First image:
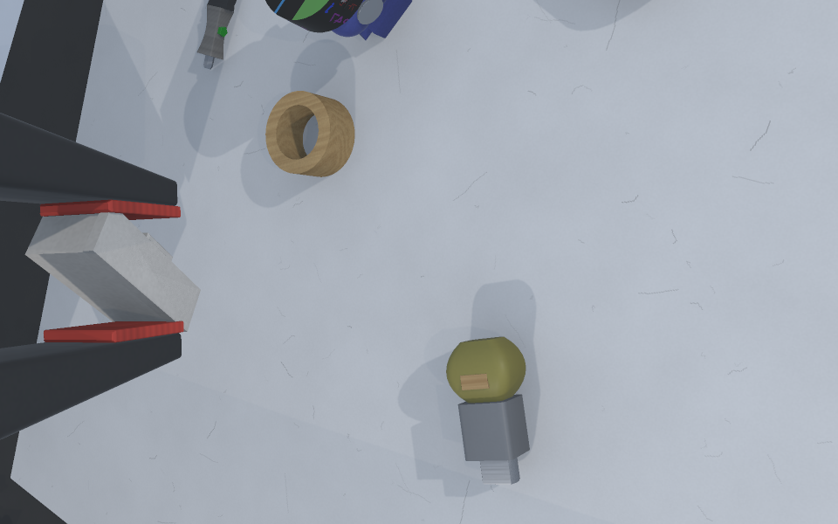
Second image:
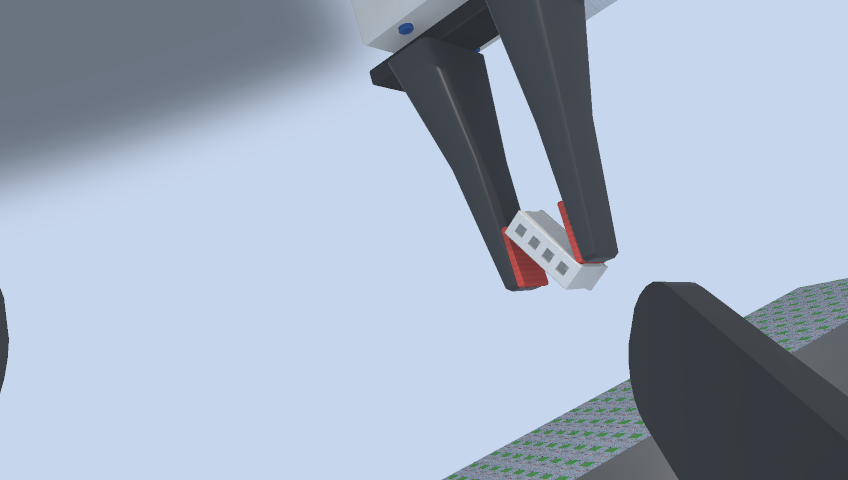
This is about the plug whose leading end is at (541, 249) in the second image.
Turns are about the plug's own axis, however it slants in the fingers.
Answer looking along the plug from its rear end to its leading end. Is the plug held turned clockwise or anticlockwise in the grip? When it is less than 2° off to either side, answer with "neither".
Clockwise
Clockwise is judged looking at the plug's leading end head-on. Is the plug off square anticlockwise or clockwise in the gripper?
Anticlockwise
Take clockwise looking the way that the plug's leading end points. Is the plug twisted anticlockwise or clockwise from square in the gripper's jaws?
Clockwise
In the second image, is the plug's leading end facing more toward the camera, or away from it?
Toward
